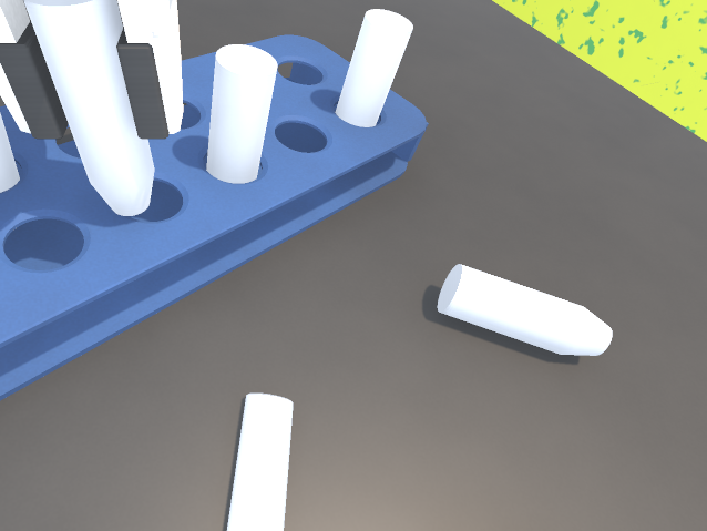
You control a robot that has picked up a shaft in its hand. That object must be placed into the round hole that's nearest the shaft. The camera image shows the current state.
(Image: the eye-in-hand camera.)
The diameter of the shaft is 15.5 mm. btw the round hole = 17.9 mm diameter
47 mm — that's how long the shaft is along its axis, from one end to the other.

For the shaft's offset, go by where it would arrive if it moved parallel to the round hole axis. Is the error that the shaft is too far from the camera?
No
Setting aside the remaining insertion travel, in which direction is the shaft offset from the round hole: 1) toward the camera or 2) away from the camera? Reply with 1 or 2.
1
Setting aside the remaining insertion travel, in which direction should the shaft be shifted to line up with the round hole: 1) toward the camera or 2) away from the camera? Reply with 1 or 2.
2
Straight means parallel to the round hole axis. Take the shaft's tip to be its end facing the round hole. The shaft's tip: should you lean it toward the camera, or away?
away
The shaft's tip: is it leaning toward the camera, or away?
toward
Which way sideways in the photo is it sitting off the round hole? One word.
left
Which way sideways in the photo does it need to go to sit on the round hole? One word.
right
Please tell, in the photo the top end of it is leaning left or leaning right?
left
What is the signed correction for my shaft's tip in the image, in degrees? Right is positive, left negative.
-9.6°
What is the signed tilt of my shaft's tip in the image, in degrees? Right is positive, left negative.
9.6°
